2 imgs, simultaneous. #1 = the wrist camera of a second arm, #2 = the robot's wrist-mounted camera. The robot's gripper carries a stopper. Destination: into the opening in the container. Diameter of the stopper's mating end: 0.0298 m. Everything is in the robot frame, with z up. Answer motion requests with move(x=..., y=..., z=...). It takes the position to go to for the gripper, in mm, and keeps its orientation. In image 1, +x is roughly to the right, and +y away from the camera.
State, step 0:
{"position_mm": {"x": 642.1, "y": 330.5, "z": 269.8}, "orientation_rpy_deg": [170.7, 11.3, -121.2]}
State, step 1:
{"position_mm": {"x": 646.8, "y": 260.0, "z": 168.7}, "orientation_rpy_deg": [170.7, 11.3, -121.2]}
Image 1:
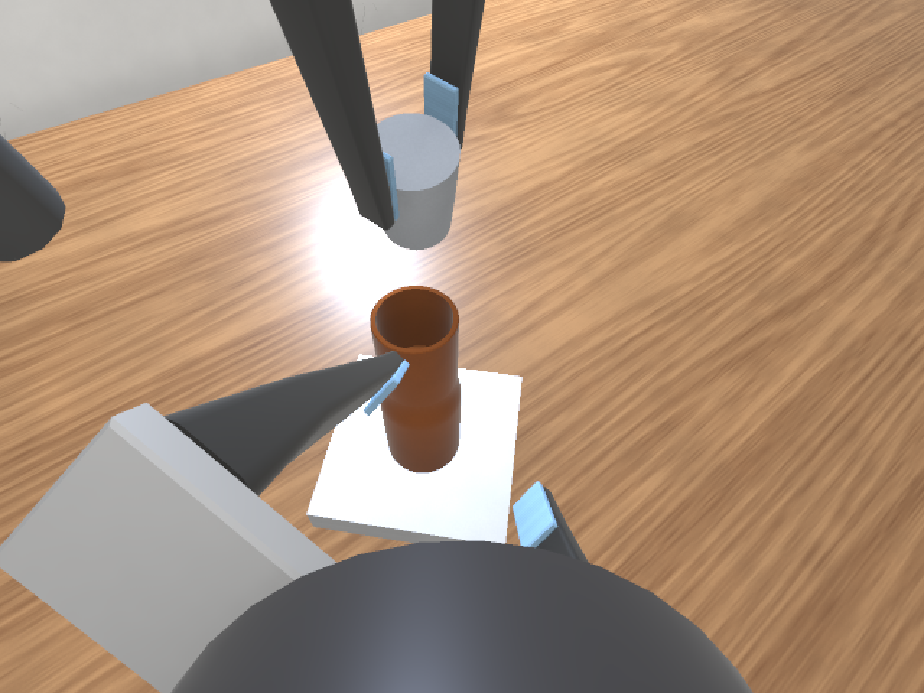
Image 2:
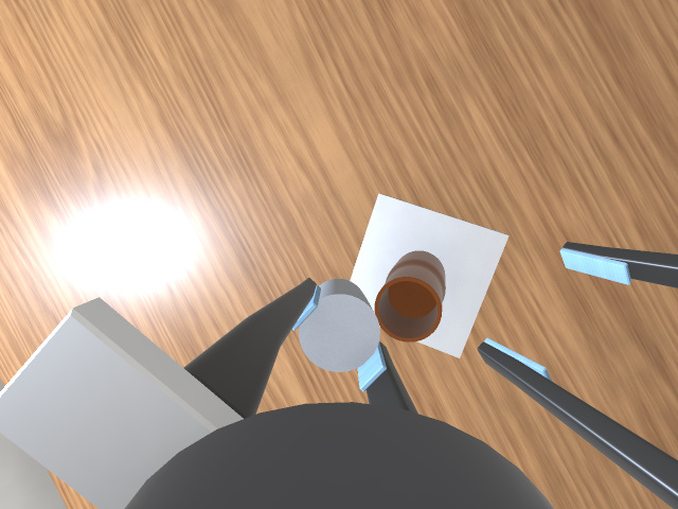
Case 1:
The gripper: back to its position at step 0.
move(x=642.1, y=330.5, z=269.8)
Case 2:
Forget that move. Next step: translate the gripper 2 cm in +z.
move(x=646.8, y=260.0, z=188.7)
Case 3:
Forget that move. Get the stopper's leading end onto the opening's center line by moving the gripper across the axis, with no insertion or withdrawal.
move(x=648.6, y=228.2, z=168.7)
